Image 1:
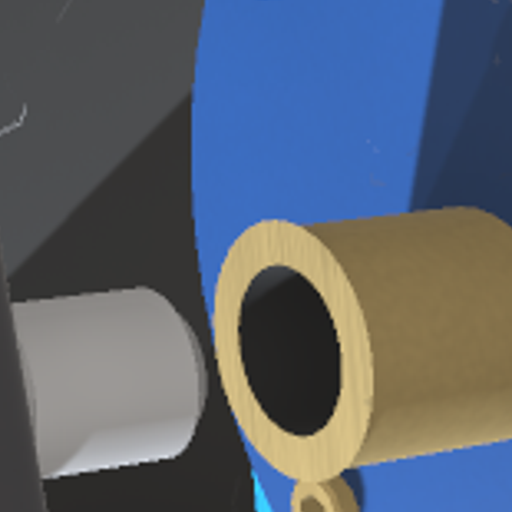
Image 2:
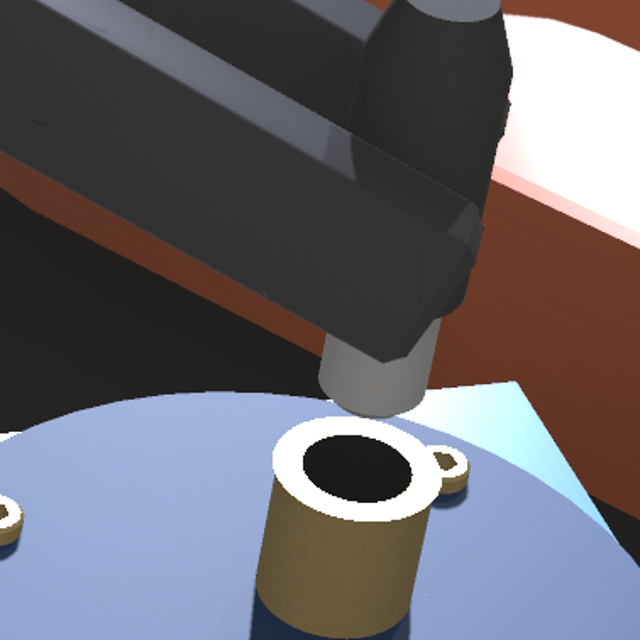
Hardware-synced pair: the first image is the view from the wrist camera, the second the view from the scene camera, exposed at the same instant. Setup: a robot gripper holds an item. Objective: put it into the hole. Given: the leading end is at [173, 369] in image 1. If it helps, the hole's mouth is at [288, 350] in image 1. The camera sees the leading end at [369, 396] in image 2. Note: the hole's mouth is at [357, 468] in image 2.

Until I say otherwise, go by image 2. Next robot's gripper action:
It's lined up and straight, so guide it straight in.
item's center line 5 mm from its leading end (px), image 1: [103, 379]
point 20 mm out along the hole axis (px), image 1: [12, 390]
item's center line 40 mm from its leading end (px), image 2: [440, 49]
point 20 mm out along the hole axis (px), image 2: [390, 302]
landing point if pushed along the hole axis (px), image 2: [355, 468]
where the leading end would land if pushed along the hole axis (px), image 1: [290, 352]
